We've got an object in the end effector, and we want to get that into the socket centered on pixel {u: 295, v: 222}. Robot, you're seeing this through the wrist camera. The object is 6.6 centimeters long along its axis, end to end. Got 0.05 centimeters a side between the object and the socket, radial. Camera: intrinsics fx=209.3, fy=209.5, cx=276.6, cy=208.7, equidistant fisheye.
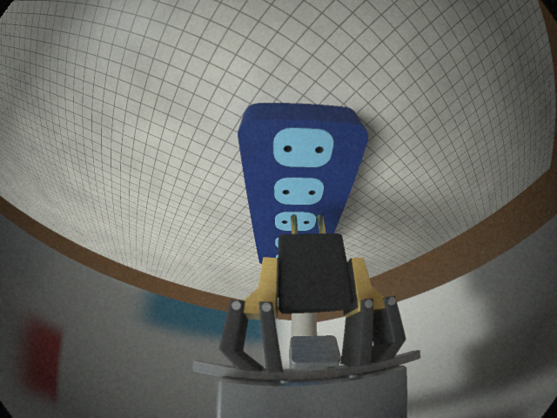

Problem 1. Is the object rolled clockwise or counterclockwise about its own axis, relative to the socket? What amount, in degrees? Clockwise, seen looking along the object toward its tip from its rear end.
clockwise, 1 deg

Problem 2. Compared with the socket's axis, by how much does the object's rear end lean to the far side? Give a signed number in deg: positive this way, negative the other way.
0

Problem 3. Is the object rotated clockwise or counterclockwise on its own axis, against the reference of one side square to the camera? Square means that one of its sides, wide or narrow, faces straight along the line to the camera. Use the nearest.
clockwise

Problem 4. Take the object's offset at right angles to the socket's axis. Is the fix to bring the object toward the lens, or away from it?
Away from the lens, 30.2 mm.

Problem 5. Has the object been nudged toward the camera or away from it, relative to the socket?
Toward it
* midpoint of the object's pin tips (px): (307, 215)
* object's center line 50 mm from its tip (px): (313, 284)
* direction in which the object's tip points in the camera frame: [-0.01, -0.79, 0.62]
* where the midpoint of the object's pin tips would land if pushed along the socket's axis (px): (305, 199)
